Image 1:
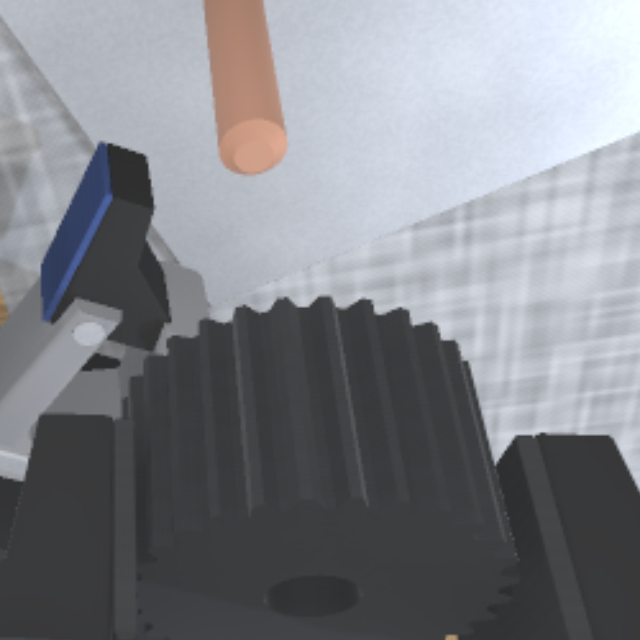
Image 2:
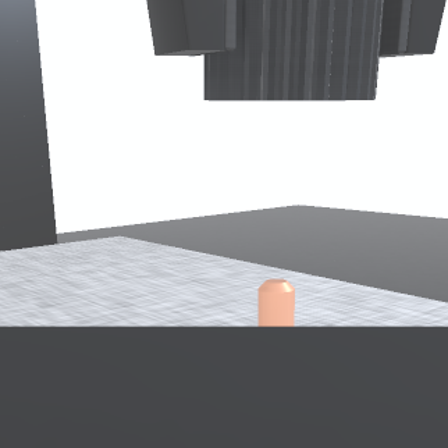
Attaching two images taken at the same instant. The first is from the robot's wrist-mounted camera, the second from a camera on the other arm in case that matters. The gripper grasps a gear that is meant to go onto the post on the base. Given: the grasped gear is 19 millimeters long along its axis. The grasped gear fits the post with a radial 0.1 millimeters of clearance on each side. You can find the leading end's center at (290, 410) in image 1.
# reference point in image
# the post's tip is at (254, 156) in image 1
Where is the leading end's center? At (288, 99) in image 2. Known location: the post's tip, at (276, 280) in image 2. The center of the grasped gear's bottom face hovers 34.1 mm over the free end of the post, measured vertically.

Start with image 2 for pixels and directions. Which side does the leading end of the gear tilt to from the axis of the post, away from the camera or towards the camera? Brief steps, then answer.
Leading end at (288, 99)
10 mm back along its center line: (290, 39)
If it were straight, that would be at (289, 39)
The difference has a component of 0.4 px towards the camera
At about 0.74 px/mm, that's 0.4 / 0.74 = 0.5 mm
Its tail end leans asin(0.5 / 10) = 3° that way, so its leading end points away from the camera
Answer: away
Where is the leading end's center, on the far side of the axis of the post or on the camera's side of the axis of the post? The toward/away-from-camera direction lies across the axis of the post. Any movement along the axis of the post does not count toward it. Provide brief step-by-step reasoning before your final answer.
Image 2: leading end at (288, 99), post at (276, 280)
Image 1: leading end at (290, 410), post at (254, 156)
Let g be the gap along the axis, d the offset away from image 2's camera, and s the offset to the right in image 2
s ≈ 1.9 mm
In image 2 it looks 32.9 mm out along the axis: 0.98 g + 0.22 d = 32.9
In image 1 it looks 22.8 mm out along the axis: 0.61 g - 0.58 d + 0.55 s = 22.8
Solving: g = 34.0 mm, d = -1.8 mm
Answer: camera's side
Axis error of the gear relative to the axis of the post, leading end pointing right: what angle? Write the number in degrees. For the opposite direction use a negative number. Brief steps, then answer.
Leading end at (288, 99)
10 mm back along its center line: (290, 39)
If it were straight, that would be at (289, 39)
The difference has a component of 1.8 px right
At about 5.7 px/mm, that's 1.8 / 5.7 = 0.3 mm
Its tail end leans asin(0.3 / 10) = 2° that way, so its leading end points left
Answer: -2
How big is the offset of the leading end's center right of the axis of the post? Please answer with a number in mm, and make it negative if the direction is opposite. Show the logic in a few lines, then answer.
Leading end at (288, 99), post at (276, 280)
Gap along the axis ≈ 34.1 mm
Pushed straight on, it lands at (286, 283)
Its miss has a component of 9.8 px right
Scale that way ≈ 5.06 px/mm
Offset = 9.8 / 5.06 = 1.9 mm
Answer: 1.9
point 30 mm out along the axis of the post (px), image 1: (281, 357)
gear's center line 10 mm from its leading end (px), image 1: (301, 503)
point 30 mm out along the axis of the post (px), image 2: (277, 123)
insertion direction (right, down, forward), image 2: [0.03, 0.95, 0.30]
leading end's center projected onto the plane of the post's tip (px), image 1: (257, 176)
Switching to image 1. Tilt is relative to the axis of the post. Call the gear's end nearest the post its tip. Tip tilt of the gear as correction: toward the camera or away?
As correction, the tip should be tilted 4° away from the camera.
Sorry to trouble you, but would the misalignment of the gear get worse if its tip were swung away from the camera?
No
